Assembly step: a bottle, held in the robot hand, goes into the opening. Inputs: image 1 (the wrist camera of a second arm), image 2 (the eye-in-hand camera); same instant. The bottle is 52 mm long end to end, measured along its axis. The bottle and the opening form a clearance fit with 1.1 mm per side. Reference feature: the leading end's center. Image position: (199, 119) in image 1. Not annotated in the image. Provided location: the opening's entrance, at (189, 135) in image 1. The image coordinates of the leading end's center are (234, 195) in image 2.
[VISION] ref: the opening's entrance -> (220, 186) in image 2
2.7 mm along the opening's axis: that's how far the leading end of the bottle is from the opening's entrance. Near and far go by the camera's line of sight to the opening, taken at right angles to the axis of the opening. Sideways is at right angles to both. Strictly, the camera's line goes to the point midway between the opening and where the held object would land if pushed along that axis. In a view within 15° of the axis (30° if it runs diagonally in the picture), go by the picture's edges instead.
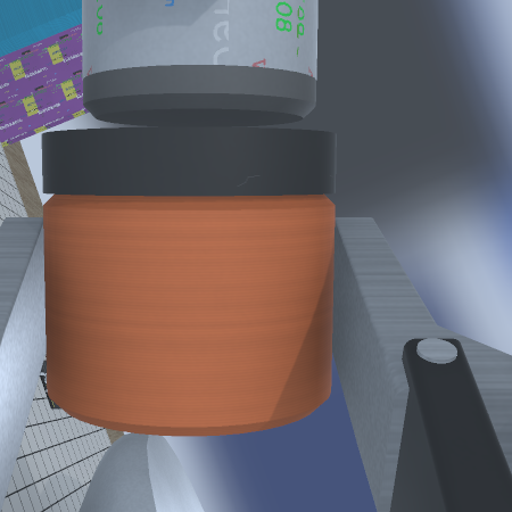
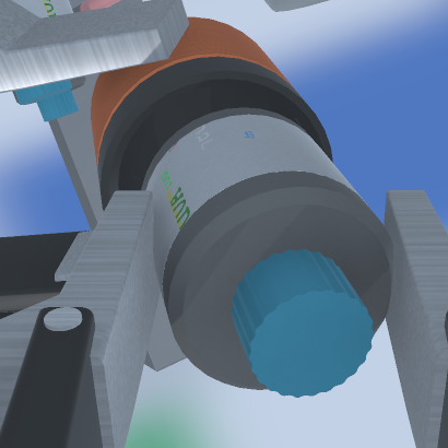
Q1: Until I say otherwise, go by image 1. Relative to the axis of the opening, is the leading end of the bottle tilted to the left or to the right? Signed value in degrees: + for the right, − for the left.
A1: 0

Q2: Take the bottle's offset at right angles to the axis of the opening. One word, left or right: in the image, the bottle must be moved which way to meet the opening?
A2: left

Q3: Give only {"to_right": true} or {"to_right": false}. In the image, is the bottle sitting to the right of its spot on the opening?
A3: {"to_right": true}

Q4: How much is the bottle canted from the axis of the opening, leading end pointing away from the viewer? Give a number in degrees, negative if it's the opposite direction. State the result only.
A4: -1

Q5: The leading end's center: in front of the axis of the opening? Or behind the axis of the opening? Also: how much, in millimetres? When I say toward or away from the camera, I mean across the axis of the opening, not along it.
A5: Behind, 2.0 mm

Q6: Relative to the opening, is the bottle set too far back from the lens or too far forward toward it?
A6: Too far back from the lens, 2.0 mm.
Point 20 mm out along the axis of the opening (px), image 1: (189, 9)
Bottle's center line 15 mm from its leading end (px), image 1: (199, 26)
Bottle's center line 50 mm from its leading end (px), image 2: (308, 338)
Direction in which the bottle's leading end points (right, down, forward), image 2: [-0.26, -0.49, 0.84]
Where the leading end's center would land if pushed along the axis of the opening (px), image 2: (232, 190)
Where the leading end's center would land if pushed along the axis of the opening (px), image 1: (199, 135)
